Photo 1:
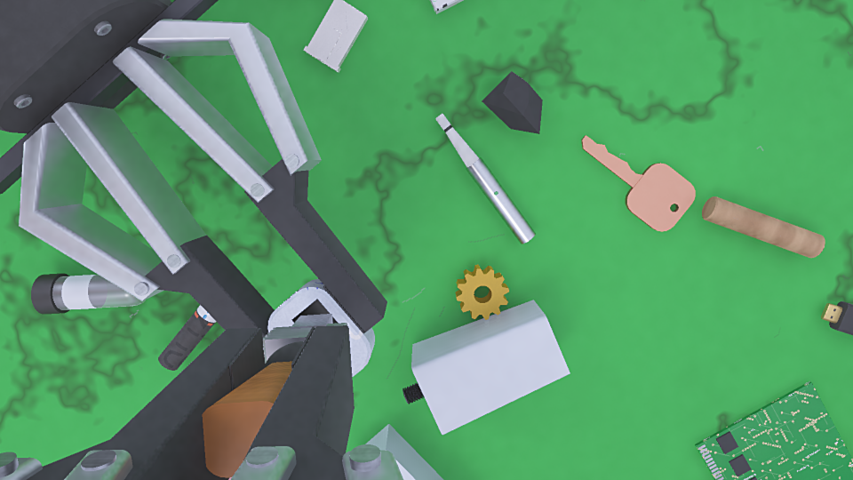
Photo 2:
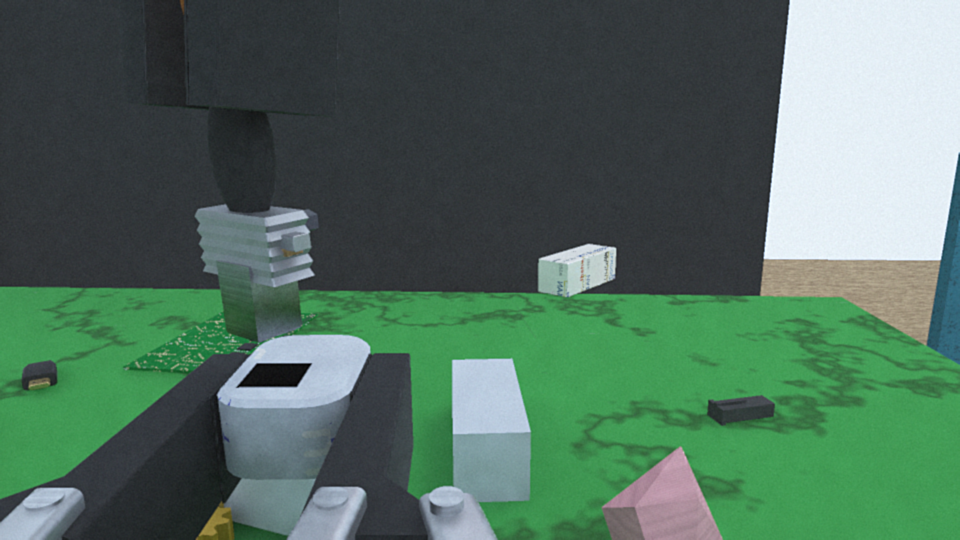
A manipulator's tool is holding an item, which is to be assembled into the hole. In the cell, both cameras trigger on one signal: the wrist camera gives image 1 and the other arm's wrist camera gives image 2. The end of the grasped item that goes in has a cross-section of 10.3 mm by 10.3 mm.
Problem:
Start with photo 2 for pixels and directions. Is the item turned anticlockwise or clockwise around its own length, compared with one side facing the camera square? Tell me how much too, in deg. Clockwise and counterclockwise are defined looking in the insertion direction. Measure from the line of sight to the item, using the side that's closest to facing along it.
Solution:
33.8° anticlockwise

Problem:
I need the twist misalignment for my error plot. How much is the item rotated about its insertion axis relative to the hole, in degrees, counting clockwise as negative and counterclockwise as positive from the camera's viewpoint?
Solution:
-35.6°

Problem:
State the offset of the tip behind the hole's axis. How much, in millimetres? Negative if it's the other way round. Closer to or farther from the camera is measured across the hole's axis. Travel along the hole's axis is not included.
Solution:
2

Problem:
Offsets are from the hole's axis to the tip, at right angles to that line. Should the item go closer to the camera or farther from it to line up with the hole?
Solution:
Closer

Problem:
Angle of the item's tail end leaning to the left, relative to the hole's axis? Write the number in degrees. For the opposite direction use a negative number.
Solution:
1.4
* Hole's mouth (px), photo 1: (315, 322)
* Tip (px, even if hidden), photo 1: (318, 329)
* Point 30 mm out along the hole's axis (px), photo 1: (295, 349)
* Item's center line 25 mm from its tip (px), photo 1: (302, 352)
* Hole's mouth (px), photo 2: (275, 374)
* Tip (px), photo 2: (265, 330)
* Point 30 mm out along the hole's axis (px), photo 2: (261, 227)
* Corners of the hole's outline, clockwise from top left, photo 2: (256, 363), (312, 362), (296, 387), (235, 387)
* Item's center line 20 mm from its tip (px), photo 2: (252, 231)
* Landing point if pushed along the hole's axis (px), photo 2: (269, 371)
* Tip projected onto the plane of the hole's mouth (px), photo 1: (323, 322)
